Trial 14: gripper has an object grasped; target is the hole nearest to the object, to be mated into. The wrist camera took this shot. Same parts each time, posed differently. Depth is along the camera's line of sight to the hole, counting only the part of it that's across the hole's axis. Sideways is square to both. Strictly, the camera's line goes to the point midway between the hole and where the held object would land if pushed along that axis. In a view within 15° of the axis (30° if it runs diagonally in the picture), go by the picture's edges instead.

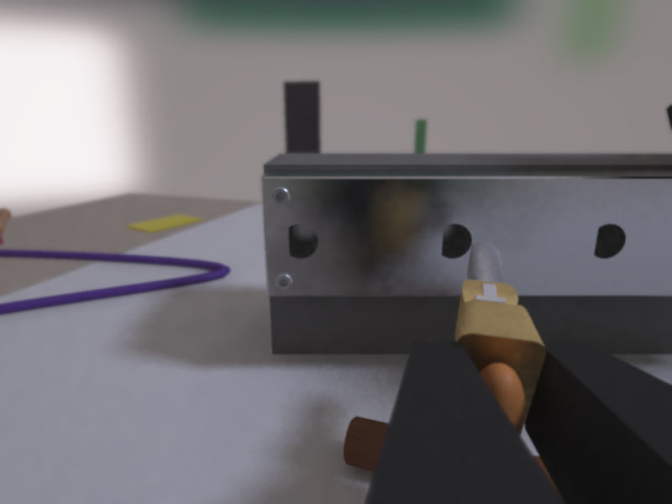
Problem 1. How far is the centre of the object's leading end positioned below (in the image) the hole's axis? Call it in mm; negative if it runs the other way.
-2.2
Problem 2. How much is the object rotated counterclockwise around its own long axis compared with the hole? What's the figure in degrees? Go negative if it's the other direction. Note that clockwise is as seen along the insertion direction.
0
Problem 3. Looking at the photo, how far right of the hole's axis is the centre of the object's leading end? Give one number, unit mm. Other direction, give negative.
0.8
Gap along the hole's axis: 22.7 mm

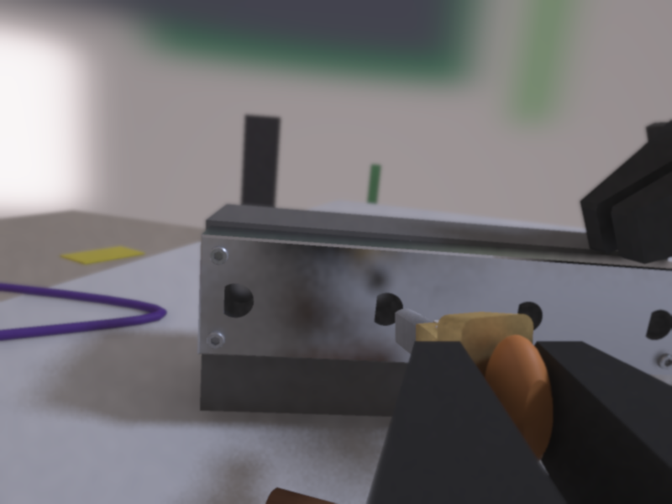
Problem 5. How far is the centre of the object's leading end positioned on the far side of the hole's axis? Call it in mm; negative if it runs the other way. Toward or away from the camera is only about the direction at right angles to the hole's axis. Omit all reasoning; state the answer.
-2.4
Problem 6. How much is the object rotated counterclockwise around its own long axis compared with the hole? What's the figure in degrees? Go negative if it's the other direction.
5
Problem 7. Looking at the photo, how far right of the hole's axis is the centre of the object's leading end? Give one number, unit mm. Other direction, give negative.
2.0
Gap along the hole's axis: 21.0 mm

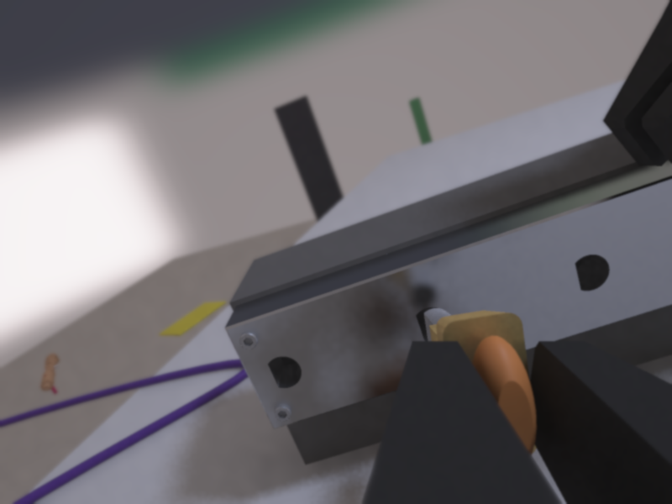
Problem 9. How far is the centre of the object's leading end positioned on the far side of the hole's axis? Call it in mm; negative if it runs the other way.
-4.5
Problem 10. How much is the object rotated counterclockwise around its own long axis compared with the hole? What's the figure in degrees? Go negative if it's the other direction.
-11
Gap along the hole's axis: 9.7 mm

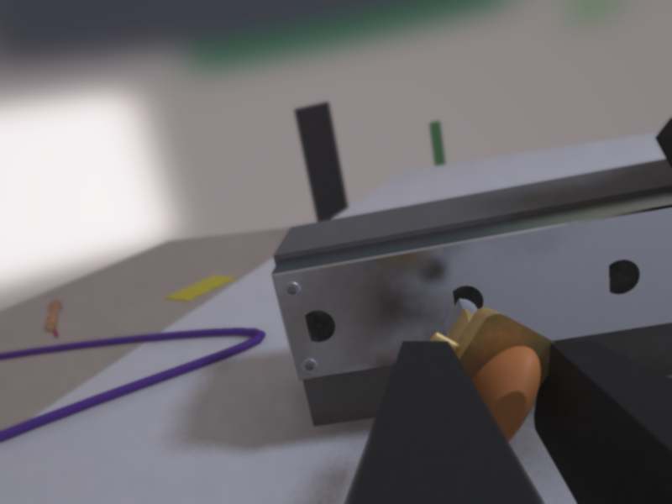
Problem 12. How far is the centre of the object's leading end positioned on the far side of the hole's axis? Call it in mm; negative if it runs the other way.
-6.5
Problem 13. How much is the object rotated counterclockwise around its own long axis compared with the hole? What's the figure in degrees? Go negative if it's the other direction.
-38
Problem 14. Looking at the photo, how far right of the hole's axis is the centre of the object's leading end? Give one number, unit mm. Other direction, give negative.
-3.1
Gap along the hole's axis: 18.7 mm

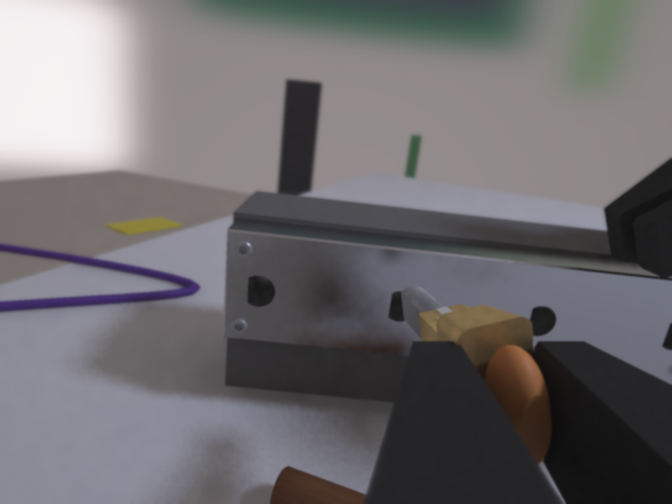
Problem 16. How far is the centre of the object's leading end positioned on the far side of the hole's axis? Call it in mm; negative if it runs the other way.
-11.7
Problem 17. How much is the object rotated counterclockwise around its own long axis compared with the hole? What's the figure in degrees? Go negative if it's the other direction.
15
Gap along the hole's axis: 25.1 mm

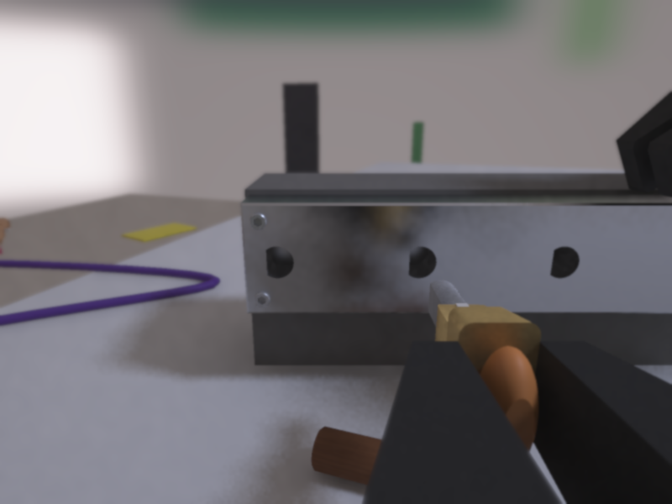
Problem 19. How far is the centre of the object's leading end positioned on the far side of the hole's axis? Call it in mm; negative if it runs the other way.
0.0
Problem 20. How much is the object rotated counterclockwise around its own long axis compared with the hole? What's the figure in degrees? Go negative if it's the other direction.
0
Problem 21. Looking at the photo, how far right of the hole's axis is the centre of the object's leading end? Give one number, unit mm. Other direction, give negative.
0.0
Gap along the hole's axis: 28.0 mm

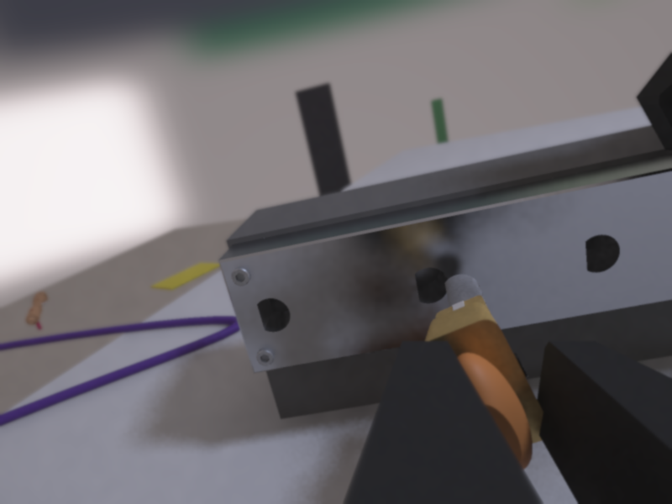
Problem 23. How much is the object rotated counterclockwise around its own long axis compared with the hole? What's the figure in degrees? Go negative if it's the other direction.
17
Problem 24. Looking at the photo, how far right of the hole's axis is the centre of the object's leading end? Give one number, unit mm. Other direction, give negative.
6.9
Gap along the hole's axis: 8.9 mm
